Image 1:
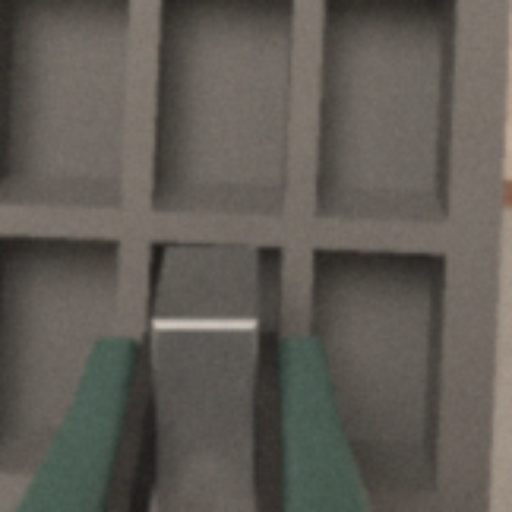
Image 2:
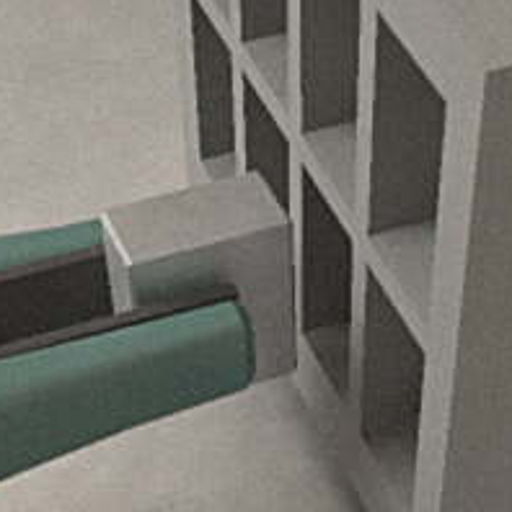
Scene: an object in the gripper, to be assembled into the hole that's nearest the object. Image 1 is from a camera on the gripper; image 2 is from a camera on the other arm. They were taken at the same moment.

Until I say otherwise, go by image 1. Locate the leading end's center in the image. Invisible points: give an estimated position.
(212, 345)

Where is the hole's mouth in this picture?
(211, 363)

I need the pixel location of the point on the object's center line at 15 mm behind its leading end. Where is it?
(207, 410)

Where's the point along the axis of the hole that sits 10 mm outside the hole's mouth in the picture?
(208, 405)

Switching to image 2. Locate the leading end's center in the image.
(280, 273)

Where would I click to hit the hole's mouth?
(325, 291)

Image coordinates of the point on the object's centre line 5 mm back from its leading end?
(244, 283)

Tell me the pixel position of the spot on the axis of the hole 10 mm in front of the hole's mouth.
(254, 310)

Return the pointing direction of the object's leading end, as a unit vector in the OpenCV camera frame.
[0.92, -0.31, 0.25]

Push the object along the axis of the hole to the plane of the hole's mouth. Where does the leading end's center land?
(326, 261)

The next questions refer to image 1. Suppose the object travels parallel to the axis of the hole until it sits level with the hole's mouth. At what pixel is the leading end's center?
(214, 322)

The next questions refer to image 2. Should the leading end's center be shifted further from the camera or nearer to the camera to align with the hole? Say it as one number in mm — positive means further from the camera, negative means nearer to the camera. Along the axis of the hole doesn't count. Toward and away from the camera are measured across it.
+3.9

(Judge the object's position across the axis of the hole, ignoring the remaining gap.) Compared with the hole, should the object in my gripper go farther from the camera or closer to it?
It should go farther from the camera.
